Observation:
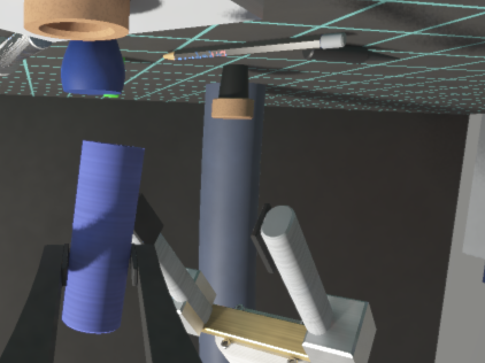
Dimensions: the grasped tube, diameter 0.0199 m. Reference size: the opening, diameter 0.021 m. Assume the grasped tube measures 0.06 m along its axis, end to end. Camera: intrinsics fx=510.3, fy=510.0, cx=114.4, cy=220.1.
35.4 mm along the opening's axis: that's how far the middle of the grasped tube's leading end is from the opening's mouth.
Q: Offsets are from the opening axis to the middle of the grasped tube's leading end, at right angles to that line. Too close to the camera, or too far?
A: Too close.
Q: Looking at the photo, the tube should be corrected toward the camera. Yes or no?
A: No
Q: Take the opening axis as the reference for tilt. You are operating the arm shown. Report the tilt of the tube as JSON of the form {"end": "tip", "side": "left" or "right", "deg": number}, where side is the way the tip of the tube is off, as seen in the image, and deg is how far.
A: {"end": "tip", "side": "right", "deg": 6}
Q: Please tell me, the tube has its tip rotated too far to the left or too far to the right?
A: Too far to the right.
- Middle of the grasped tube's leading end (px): (114, 144)
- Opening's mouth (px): (76, 30)
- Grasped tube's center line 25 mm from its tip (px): (104, 220)
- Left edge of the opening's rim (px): (43, 29)
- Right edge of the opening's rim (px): (109, 31)
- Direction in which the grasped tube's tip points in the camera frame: [0.13, -0.98, -0.16]
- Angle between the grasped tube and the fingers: 74°
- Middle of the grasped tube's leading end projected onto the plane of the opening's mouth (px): (117, 28)
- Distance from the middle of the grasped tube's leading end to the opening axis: 13.9 mm
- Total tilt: 6°
